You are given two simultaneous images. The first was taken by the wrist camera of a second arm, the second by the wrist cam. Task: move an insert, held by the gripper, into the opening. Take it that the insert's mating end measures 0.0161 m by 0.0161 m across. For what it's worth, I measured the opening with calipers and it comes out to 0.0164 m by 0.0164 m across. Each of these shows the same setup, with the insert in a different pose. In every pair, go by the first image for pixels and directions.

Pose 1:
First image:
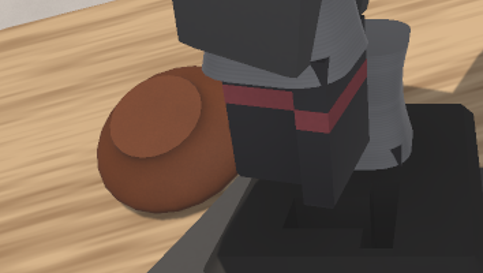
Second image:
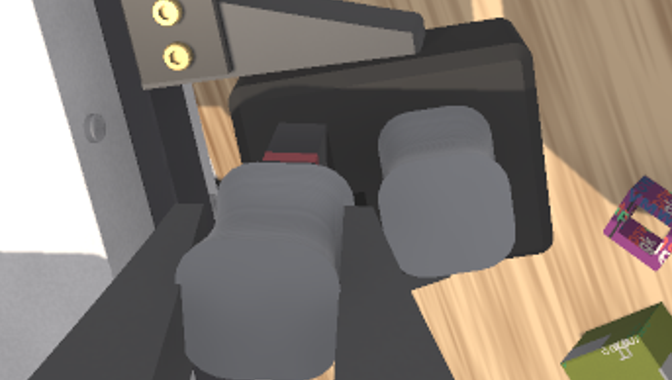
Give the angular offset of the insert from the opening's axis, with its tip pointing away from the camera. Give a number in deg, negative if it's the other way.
3
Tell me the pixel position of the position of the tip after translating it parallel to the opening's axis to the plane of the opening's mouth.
(305, 212)

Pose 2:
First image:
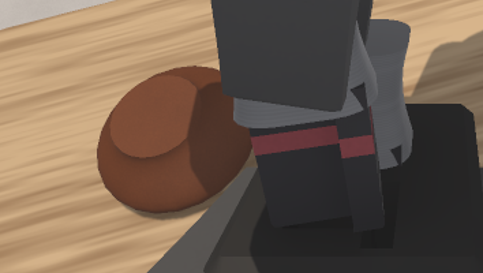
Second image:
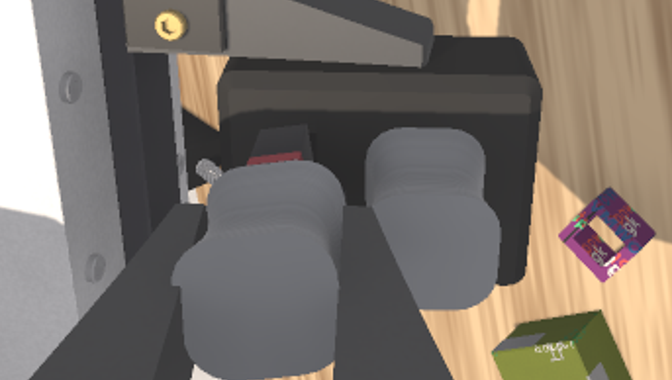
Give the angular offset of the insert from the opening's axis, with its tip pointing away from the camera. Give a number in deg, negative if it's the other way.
-2
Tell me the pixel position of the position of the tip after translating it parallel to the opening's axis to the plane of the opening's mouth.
(330, 212)
